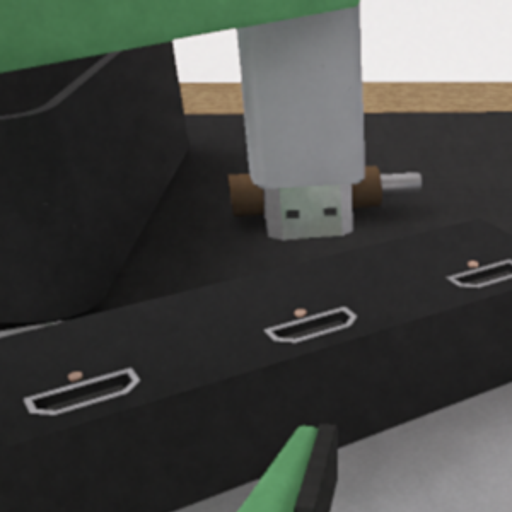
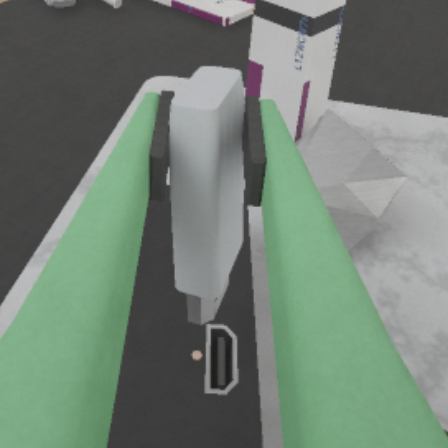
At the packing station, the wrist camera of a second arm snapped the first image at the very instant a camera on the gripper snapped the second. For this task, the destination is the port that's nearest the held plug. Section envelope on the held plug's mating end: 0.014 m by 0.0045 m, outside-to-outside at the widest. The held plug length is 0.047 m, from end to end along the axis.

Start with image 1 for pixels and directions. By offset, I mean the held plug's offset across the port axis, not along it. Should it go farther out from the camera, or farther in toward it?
Farther in toward the camera, 4 mm.
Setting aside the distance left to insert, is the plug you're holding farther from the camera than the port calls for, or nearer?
Farther
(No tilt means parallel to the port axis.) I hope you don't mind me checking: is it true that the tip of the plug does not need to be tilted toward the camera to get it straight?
Yes
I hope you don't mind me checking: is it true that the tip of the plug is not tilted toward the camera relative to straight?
No
